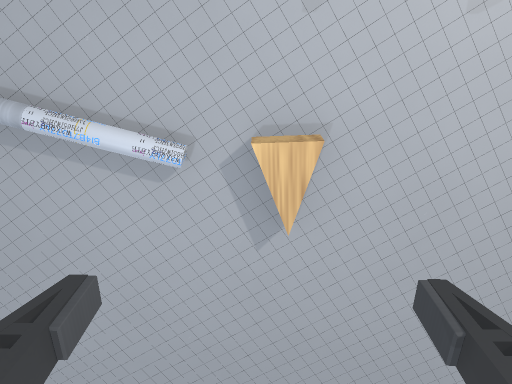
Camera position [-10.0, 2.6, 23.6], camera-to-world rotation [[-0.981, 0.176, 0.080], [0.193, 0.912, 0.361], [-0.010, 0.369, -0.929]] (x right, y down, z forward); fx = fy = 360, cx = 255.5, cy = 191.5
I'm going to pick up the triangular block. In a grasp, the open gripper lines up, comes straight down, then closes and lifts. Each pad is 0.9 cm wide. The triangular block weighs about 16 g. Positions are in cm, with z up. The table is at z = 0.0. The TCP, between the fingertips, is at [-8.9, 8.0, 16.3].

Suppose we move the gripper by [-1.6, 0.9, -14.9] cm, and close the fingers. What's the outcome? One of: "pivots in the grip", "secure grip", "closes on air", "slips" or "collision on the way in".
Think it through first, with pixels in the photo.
Open fingertips: [226, 152] and [347, 153]
Their height above the table: 1.4 cm
Way in: clear.
The fingers overlap it by 0.4 cm from their tips.
Width at the pads: 4.2 cm
Once gripped, the pads press on it about 20° from head-on.
Weight: about 16 g
Center of mass: [287, 171], 1.4 cm horizontally from the middle of where it's gripped
The pads can hold that.
Answer: secure grip

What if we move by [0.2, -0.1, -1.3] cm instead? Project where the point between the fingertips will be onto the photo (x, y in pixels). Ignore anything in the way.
[248, 260]
